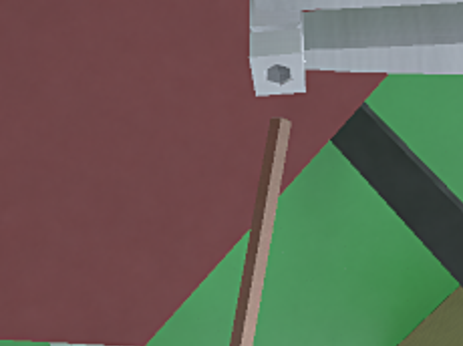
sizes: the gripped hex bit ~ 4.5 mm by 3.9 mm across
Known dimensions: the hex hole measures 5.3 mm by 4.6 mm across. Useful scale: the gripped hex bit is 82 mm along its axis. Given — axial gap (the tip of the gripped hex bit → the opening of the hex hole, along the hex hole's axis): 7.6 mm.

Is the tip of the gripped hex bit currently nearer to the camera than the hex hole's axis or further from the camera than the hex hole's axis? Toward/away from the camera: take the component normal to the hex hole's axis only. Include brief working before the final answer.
Leading end at [280, 121], hex hole at [278, 75]
Gap along the axis ≈ 7.6 mm
Pushed straight in, it lands at [280, 90]
Its miss has a component of 15.8 px further from the camera
Scale that way ≈ 3.7 px/mm
Offset = 15.8 / 3.7 = 4.3 mm
So: Further
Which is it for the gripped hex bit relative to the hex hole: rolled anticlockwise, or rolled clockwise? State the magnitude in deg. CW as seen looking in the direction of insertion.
Unclear from this view: probably between 25 degrees clockwise and 3 degrees anticlockwise. I'd look again from closer, or from another side.
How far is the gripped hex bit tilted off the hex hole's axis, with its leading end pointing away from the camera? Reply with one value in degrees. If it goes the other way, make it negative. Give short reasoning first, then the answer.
If it were straight, the gripped hex bit would be seen about 49° from end-on
It's seen about 69° from end-on
Its back end leans 69 - 49 = 20° further from the camera, so its leading end points nearer to the camera
So: -20
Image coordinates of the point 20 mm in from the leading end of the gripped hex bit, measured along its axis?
[262, 224]
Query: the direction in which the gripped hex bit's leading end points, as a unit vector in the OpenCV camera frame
[0.17, -0.96, 0.24]
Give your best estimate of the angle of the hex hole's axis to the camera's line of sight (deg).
46
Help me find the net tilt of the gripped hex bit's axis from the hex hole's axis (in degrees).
22
